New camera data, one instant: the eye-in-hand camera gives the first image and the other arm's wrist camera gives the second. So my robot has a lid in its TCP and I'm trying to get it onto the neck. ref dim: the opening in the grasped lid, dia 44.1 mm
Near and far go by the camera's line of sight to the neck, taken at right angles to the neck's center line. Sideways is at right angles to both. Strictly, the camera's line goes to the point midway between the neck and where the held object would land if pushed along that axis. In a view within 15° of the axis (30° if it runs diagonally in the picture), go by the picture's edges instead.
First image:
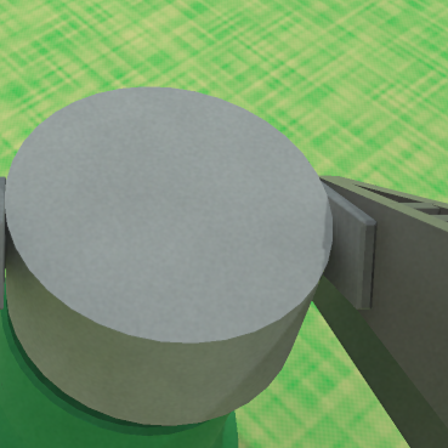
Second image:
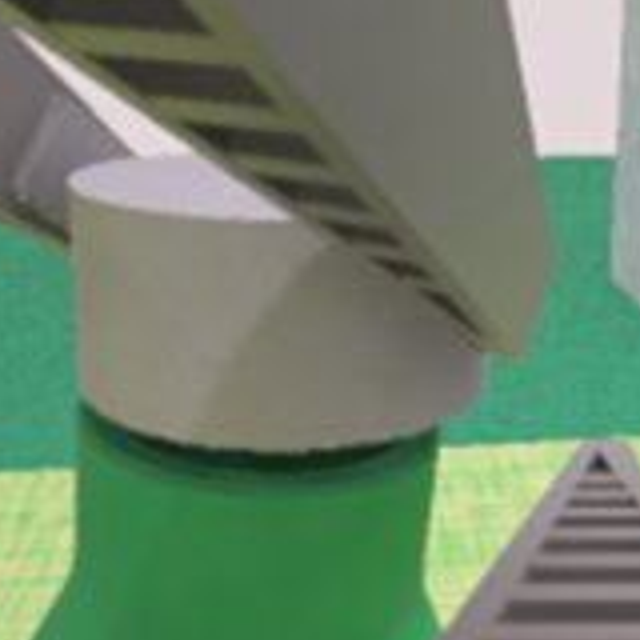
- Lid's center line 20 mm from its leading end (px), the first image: (163, 212)
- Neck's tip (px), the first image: (130, 307)
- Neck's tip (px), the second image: (265, 406)
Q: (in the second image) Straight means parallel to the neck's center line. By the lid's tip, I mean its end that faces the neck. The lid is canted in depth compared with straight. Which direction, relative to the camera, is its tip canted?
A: Toward the camera
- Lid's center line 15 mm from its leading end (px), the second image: (289, 251)
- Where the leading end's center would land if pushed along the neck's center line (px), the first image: (144, 303)
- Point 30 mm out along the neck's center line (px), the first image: (168, 193)
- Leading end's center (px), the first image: (149, 288)
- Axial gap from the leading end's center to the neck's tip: 4.7 mm
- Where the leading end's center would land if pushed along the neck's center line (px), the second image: (286, 410)
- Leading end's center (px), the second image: (289, 374)
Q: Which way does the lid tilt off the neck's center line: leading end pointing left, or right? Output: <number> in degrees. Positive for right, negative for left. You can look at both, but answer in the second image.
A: 5
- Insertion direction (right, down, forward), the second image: [-0.13, 0.93, 0.33]
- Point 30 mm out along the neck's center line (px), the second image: (284, 161)
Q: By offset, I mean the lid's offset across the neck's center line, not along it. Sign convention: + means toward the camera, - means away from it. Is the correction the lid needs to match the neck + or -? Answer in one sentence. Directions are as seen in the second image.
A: The correction is -.
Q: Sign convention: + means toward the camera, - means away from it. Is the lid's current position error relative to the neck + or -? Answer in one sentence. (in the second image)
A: The error is +.
